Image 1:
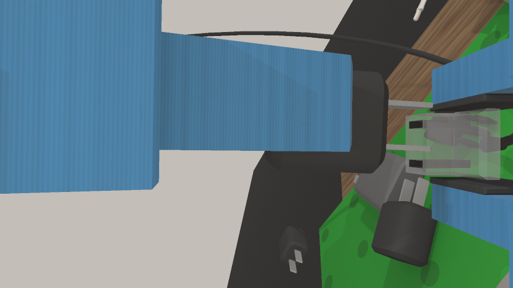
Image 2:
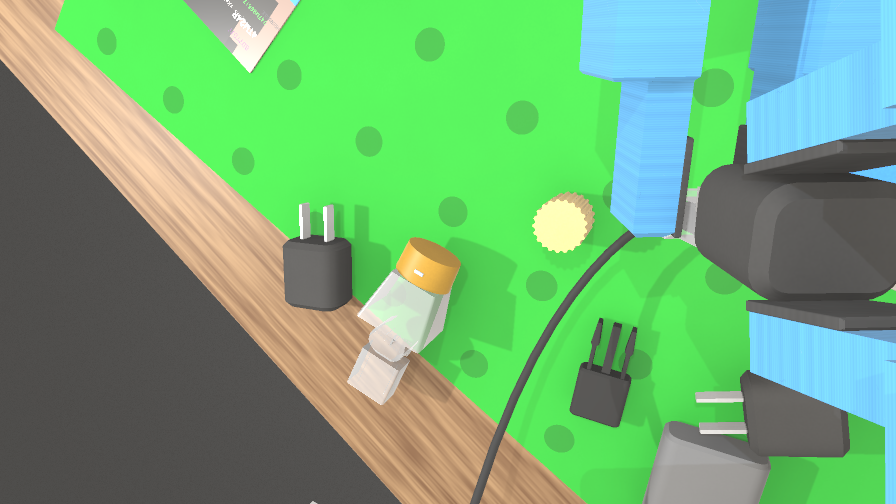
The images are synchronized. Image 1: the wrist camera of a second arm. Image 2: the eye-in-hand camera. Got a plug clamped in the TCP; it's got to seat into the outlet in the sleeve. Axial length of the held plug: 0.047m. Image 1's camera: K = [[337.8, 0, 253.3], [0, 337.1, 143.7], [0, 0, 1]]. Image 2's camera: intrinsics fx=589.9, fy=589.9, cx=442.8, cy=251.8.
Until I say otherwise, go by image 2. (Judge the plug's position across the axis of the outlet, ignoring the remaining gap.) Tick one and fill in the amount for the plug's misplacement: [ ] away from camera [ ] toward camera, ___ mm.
Toward camera, 7.2 mm
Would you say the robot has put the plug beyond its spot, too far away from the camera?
No
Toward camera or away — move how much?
7.2 mm away from the camera.
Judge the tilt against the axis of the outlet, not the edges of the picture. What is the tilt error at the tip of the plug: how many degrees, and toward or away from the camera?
2° away from the camera
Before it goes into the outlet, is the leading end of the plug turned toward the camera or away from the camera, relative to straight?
away
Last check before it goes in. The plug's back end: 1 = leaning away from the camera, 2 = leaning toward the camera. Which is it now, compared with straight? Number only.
2
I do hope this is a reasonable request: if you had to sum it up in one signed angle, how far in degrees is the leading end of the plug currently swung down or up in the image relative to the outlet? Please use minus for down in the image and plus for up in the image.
+3°
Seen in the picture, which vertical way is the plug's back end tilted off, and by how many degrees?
Down, 3°
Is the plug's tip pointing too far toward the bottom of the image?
No
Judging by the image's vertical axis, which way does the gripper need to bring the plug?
Down
